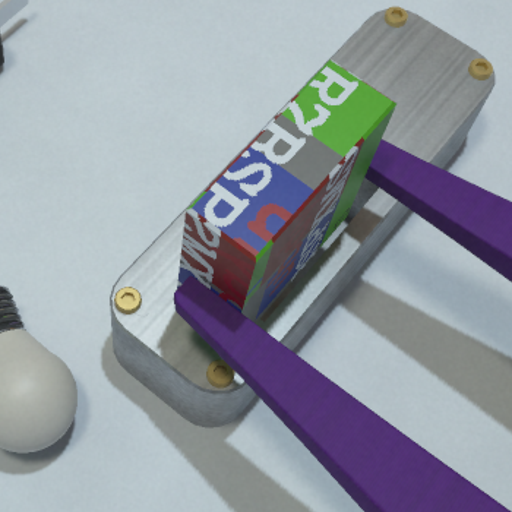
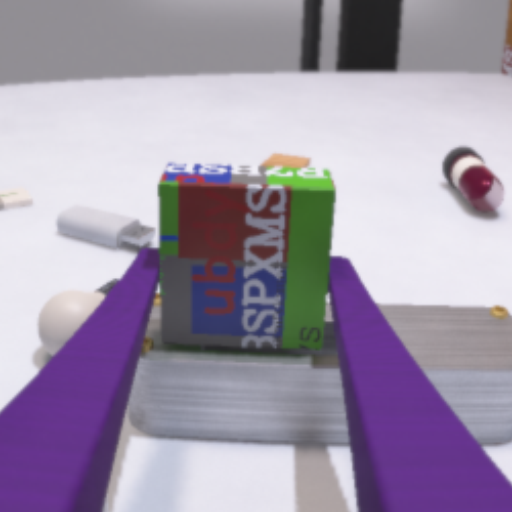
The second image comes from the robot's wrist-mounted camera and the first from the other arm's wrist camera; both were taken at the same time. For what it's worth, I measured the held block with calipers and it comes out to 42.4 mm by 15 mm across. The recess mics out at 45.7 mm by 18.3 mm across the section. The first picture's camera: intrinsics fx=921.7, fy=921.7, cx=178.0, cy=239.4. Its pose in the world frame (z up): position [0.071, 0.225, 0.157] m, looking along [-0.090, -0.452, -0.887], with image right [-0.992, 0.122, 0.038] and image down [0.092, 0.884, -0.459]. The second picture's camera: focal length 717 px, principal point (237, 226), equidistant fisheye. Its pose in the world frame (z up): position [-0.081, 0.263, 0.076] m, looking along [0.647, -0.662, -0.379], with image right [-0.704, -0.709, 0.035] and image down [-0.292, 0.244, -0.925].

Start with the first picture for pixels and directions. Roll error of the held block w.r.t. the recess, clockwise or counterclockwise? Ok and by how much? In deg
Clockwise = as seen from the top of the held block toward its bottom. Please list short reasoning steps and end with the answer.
Across its bottom, its midline runs from (238, 244) to (287, 281)
Matched to the recess, that would run from (238, 244) to (287, 281)
So it's rolled about 0°
Answer: 0°
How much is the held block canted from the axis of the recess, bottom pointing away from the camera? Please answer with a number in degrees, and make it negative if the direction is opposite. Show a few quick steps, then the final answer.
If it were straight, the held block would be seen about 27° from end-on
It's seen about 26° from end-on
Its top leans 27 - 26 = 1° towards the camera, so its bottom points away from the camera
Answer: 1
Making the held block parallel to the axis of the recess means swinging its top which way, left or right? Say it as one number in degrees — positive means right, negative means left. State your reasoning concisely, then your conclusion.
Bottom at (262, 263)
30 mm back along its center line: (282, 196)
If it were straight, that would be at (281, 194)
The difference has a component of 1.9 px right
At about 5.27 px/mm, that's 1.9 / 5.27 = 0.4 mm
Its top leans asin(0.4 / 30) = 1° that way, so its bottom points left
Answer: -1
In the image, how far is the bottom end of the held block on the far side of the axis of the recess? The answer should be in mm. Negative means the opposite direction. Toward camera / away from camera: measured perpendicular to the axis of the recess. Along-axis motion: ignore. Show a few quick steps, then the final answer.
The first picture: bottom at (262, 263), recess at (293, 226)
The second picture: bottom at (242, 333), recess at (286, 335)
Let g be the gap along the axis, d the offset away from the first picture's camera, and s the offset to the right in the first picture
s ≈ -4.2 mm
In the first picture it looks -9.7 mm out along the axis: 0.49 g + 0.87 d + 0.02 s = -9.7
In the second picture it looks -0.3 mm out along the axis: 0.86 g + 0.23 d - 0.46 s = -0.3
Solving: g = 0.4 mm, d = -11.3 mm
Answer: -11.3
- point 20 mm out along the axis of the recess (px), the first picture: (307, 180)
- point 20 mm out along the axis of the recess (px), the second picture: (291, 270)
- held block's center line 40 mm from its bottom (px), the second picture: (247, 196)
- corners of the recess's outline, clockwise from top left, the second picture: (205, 315), (364, 322), (373, 356), (200, 349)
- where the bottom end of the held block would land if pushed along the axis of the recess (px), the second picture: (242, 334)
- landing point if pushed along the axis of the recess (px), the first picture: (262, 264)
